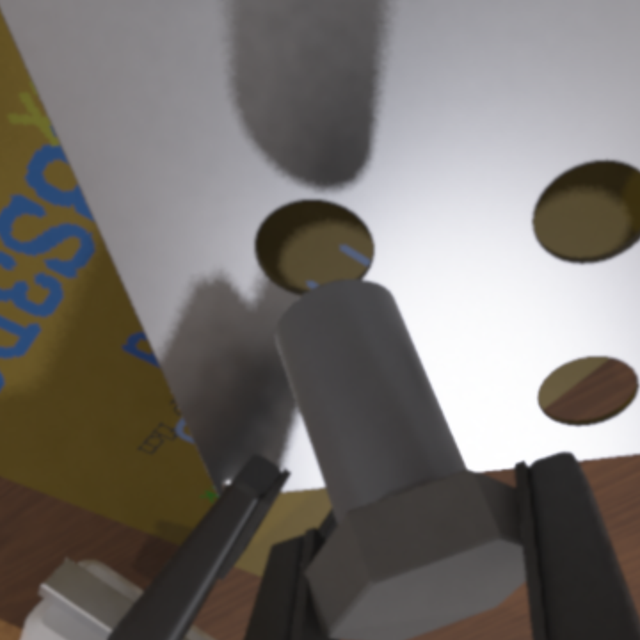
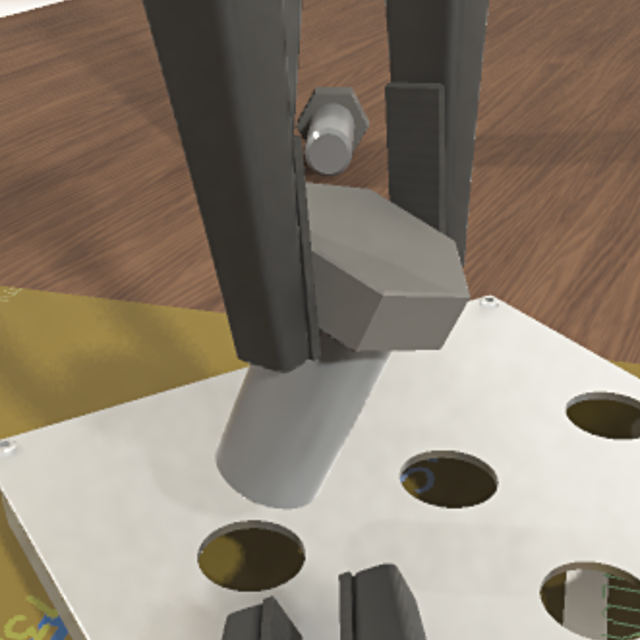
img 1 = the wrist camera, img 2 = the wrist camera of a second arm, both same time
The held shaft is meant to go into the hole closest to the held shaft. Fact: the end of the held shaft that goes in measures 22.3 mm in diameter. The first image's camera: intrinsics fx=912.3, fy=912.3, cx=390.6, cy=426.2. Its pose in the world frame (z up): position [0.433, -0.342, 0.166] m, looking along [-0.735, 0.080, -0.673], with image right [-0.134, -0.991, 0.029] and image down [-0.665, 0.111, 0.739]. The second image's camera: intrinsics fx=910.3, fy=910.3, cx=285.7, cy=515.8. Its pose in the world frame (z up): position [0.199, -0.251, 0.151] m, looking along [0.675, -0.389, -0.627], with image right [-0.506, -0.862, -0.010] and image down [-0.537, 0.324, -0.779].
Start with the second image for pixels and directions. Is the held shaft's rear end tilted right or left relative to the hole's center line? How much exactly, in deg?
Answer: right, 20 degrees

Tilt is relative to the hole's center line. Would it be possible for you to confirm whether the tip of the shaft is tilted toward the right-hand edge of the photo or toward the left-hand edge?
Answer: It is tilted toward the left-hand edge.

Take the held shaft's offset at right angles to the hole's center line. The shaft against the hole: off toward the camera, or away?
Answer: away

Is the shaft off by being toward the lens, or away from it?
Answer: Away from the lens, 1.8 mm.

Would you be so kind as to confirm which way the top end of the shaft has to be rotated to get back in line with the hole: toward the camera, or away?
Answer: Away

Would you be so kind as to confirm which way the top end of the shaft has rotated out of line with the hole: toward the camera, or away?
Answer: Toward
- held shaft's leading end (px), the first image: [333, 314]
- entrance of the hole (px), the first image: [314, 250]
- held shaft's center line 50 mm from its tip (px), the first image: [430, 567]
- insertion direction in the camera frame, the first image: [-0.03, -0.74, 0.67]
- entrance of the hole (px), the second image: [251, 554]
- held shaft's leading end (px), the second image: [265, 475]
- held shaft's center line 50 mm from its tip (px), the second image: [364, 261]
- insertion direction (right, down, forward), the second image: [0.01, 0.78, 0.63]
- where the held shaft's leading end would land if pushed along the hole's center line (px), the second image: [267, 548]
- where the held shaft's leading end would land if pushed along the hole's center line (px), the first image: [334, 248]
